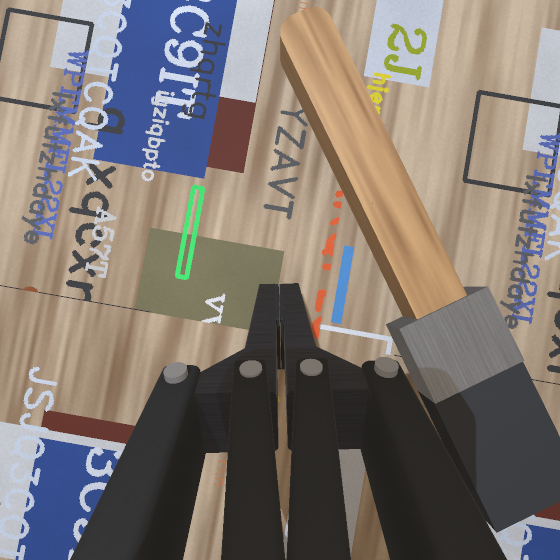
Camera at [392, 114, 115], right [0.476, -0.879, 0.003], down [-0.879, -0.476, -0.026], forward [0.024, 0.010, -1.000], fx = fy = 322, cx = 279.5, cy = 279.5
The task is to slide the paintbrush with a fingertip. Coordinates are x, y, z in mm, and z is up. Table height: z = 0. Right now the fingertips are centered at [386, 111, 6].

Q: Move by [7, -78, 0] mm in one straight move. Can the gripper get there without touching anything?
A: No
